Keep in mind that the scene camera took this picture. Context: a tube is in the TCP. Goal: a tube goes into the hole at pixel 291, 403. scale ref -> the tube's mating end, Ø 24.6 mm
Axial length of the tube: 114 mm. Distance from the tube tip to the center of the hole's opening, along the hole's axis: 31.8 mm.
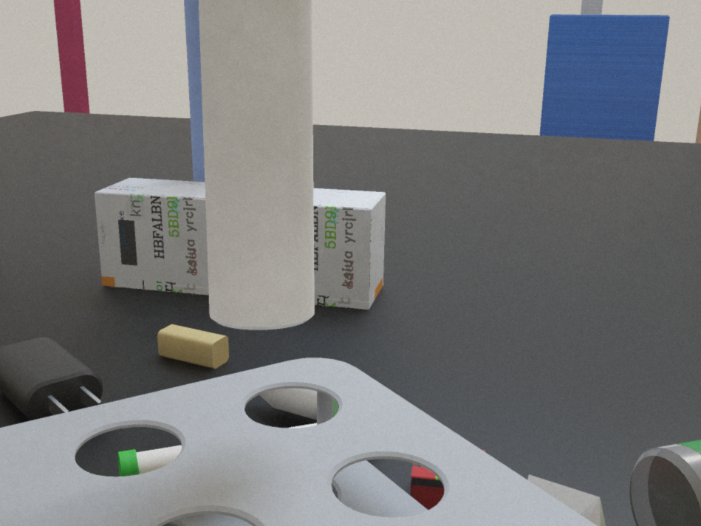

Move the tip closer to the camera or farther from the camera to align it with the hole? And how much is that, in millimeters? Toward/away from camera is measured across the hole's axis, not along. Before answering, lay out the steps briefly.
Tip at (262, 317), hole at (291, 403)
Gap along the axis ≈ 31.8 mm
Pushed straight in, it lands at (264, 437)
Its miss has a component of 33.0 px closer to the camera
Scale that way ≈ 1.82 px/mm
Offset = 33.0 / 1.82 = 18.1 mm
So: 18.1 mm farther
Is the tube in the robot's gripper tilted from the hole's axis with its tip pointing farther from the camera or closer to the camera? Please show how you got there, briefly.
Tip at (262, 317)
50 mm back along its center line: (257, 100)
If it were straight, that would be at (257, 101)
The difference has a component of 2.9 px farther from the camera
At about 0.51 px/mm, that's 2.9 / 0.51 = 5.7 mm
Its rear end leans asin(5.7 / 50) = 7° that way, so its tip points closer to the camera
So: closer
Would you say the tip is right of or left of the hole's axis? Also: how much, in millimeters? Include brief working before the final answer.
Tip at (262, 317), hole at (291, 403)
Gap along the axis ≈ 31.8 mm
Pushed straight in, it lands at (264, 437)
Its miss has a component of 27.2 px left
Scale that way ≈ 3.88 px/mm
Offset = 27.2 / 3.88 = 7.0 mm
So: 7.0 mm left
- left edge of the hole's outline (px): (244, 404)
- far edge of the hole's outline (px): (290, 383)
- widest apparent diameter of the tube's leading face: 94 px
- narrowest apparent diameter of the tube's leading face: 23 px
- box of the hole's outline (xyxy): [244, 383, 338, 426]
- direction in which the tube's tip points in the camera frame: [0.00, 0.98, 0.21]
